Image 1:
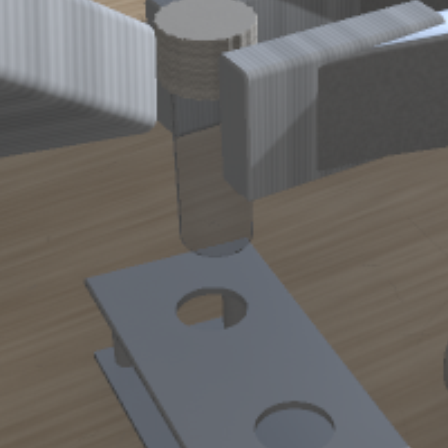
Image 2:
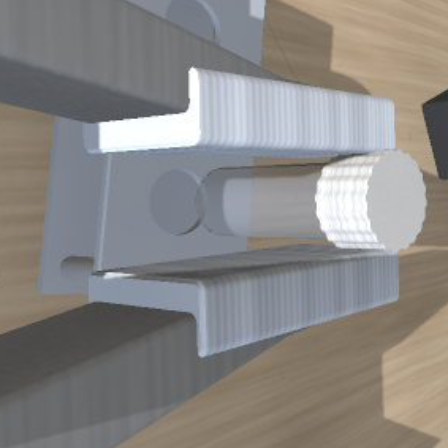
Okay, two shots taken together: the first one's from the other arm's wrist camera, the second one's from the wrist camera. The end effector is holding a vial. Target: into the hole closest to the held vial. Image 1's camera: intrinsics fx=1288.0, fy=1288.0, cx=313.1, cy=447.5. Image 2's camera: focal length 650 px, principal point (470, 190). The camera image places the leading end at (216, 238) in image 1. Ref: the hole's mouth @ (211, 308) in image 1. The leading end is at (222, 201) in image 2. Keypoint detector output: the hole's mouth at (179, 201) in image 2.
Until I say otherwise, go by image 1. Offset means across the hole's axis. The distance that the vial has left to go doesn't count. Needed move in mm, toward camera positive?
0.8 mm
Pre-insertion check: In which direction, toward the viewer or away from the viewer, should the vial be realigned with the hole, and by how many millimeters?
Toward the viewer, 0.8 mm
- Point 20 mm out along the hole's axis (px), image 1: (207, 221)
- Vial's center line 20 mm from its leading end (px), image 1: (211, 143)
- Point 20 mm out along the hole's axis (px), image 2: (244, 201)
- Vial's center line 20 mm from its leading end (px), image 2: (295, 201)
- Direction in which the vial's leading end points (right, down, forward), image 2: [-0.87, 0.01, 0.50]
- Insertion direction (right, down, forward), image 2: [-0.87, 0.01, 0.50]
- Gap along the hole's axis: 15.5 mm
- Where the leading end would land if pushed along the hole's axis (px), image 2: (172, 202)
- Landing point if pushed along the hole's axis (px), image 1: (219, 305)
